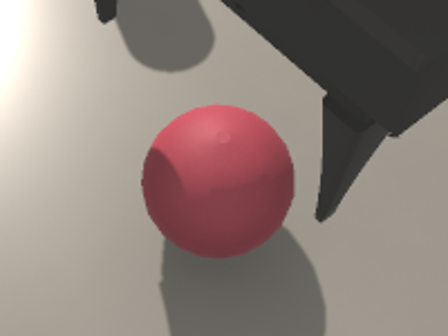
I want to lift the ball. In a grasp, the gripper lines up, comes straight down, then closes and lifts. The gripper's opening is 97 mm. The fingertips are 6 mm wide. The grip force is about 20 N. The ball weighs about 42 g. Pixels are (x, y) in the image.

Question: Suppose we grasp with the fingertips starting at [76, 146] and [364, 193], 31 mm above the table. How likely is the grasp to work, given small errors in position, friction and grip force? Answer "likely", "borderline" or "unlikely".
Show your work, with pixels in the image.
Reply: Way in: clear.
The fingers overlap it by 21 mm from their tips.
Width at the pads: 49 mm
Once gripped, the pads press on it about 10° from head-on.
Weight: about 42 g
Center of mass: [218, 181], 2 mm horizontally from the middle of where it's gripped
The pads can hold that.
Answer: likely
